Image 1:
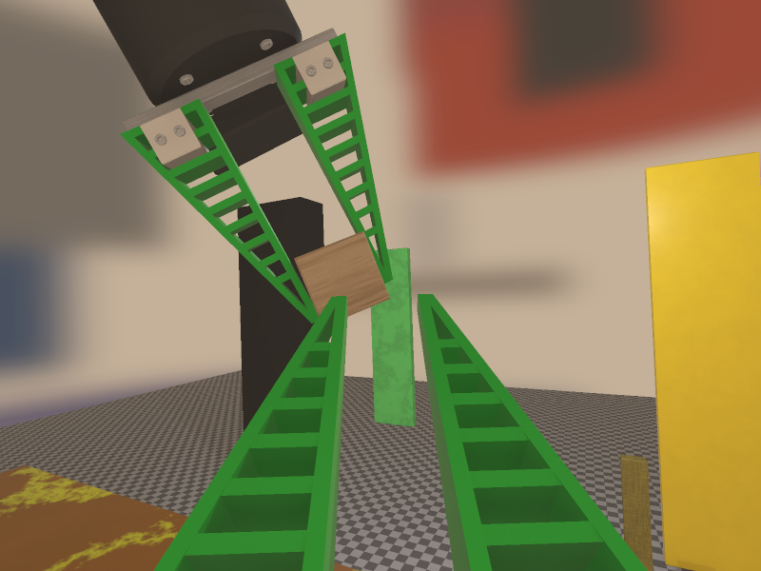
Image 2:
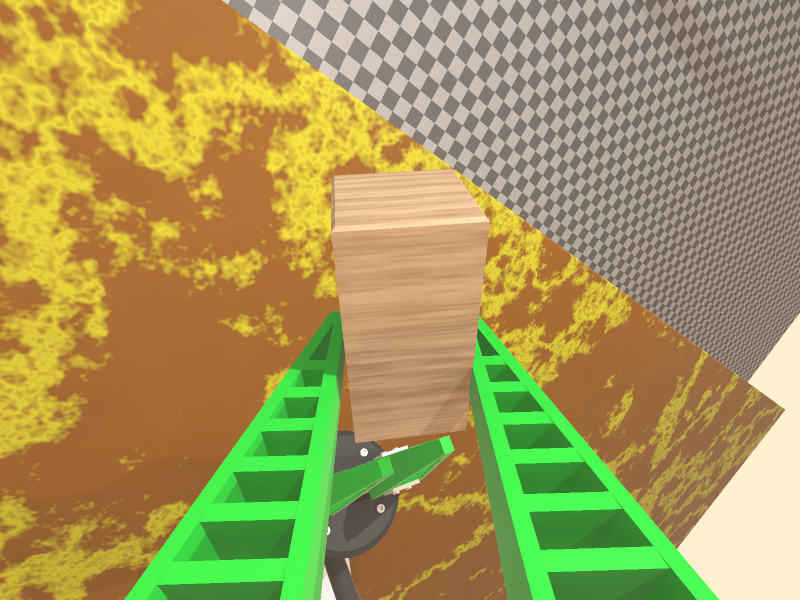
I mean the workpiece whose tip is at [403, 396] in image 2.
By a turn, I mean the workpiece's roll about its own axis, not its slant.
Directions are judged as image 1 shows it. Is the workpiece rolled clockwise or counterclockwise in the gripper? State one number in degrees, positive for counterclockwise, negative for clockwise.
-6

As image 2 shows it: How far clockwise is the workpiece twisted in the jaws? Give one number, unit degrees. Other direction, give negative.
-6

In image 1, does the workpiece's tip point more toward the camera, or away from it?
toward

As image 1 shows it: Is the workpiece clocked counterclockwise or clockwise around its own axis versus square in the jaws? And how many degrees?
6° clockwise
